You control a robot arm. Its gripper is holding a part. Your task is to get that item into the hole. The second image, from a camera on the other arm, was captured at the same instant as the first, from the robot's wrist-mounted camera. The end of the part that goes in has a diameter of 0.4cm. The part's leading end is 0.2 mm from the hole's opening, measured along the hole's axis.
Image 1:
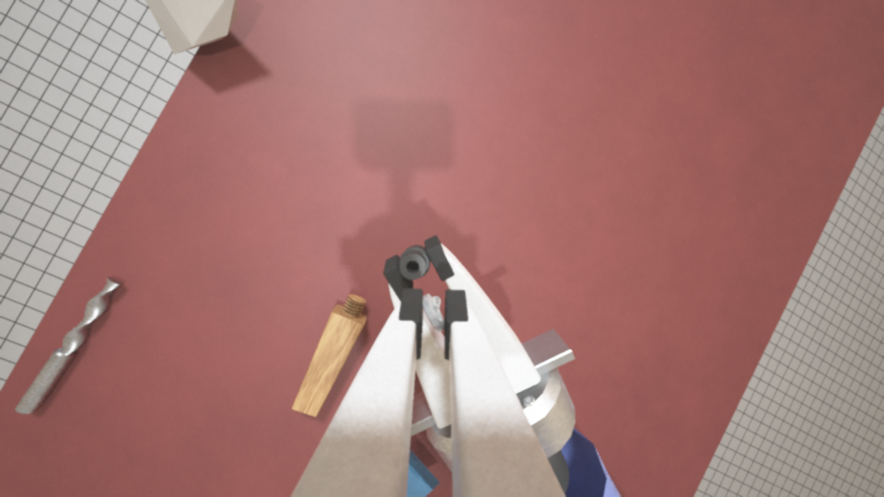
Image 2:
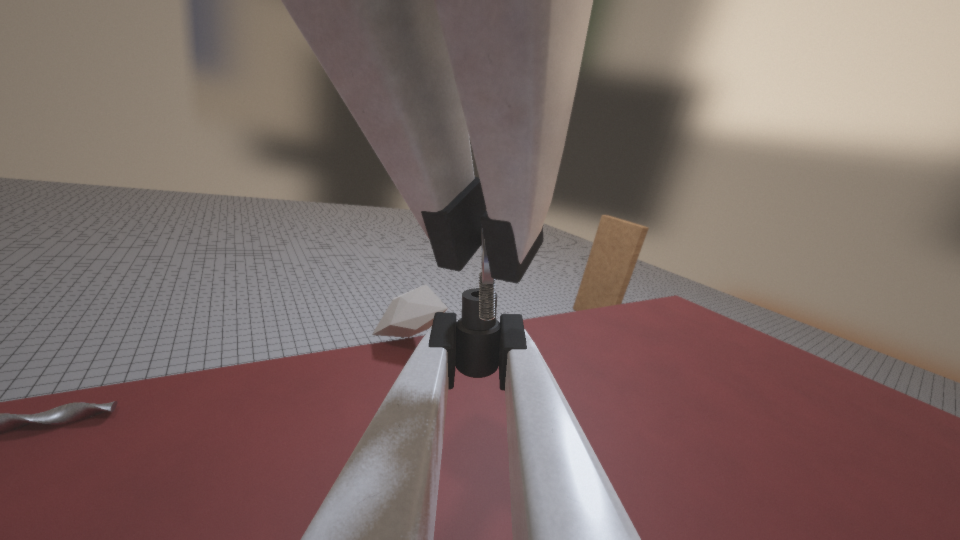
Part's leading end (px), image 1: (435, 300)
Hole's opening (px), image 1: (412, 266)
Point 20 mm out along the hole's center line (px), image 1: (408, 276)
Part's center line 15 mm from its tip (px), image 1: (433, 312)
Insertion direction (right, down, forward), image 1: [-0.02, -0.10, 1.00]
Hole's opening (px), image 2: (479, 294)
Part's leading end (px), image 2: (486, 317)
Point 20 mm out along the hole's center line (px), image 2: (482, 225)
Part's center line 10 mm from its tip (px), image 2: (487, 278)
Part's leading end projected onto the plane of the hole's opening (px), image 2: (486, 318)
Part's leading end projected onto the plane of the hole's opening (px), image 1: (435, 300)

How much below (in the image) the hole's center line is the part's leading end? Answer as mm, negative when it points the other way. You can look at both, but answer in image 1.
13.4

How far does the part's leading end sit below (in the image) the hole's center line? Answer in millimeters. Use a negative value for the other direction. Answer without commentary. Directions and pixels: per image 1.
13.4

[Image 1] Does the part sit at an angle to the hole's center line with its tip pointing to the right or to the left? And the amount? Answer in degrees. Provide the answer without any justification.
3° right

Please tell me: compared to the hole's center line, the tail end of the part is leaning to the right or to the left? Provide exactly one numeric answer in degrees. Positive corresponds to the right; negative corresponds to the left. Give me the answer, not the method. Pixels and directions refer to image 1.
-3

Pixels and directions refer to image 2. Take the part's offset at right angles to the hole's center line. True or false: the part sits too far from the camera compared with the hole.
False

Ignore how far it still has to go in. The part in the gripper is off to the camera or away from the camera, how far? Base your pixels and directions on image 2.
To the camera, 15.9 mm.
